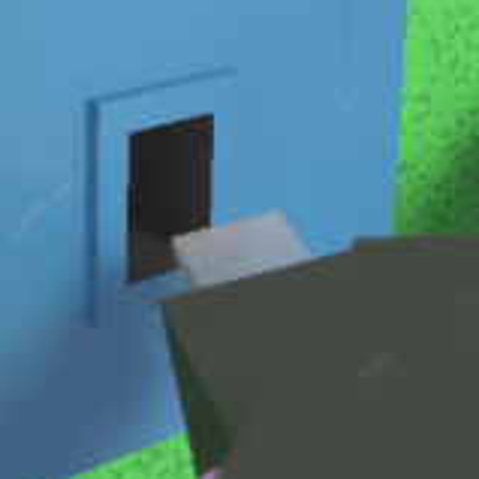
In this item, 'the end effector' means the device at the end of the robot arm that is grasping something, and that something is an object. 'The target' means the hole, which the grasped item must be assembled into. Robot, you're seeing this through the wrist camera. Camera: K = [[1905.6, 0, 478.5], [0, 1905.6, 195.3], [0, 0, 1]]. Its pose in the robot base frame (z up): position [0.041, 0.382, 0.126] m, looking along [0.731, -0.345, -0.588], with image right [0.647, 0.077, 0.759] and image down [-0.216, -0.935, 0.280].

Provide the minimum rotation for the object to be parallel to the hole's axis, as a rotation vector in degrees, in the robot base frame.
[2, 30, 0]

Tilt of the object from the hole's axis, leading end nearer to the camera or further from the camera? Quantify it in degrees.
further, 27 deg

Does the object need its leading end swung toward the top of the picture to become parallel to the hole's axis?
no

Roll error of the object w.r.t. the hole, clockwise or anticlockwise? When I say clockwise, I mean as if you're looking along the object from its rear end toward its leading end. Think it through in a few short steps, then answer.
Across its leading end, its midline runs from [187, 307] to [286, 280]
Matched to the hole, that would run from [186, 297] to [286, 289]
So it's rolled about 11° anticlockwise
=> anticlockwise

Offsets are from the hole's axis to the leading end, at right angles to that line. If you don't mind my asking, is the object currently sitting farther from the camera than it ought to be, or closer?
farther

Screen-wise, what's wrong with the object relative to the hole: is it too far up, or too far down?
It's too far down on the screen.

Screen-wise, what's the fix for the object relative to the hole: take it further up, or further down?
Take it further up on the screen.
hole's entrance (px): [170, 198]
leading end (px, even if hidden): [237, 293]
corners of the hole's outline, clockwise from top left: [128, 132], [214, 111], [210, 259], [125, 286]
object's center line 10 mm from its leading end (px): [270, 345]
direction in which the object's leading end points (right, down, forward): [-0.34, -0.32, 0.88]
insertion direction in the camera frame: [-0.76, -0.28, 0.59]
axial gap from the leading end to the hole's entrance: 7.8 mm
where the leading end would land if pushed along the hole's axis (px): [168, 262]
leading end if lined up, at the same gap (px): [240, 228]
